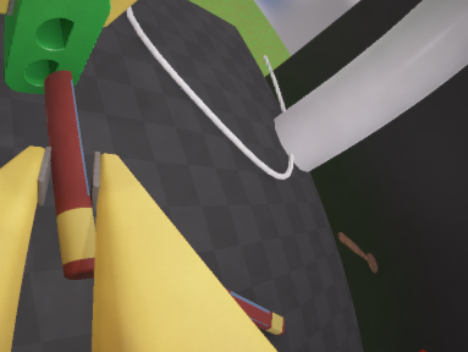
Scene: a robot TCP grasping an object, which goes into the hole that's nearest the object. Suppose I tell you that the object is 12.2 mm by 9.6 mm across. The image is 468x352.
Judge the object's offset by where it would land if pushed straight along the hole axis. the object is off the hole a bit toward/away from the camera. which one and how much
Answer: away, 2.1 mm

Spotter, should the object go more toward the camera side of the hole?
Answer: Yes

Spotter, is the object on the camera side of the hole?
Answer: No

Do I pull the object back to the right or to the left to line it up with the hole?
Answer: left

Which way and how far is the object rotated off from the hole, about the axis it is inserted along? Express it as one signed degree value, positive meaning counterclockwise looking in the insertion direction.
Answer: +21°

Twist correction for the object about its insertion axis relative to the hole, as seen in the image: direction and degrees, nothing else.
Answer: clockwise 21°

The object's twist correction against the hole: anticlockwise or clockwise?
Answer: The twist correction is clockwise.
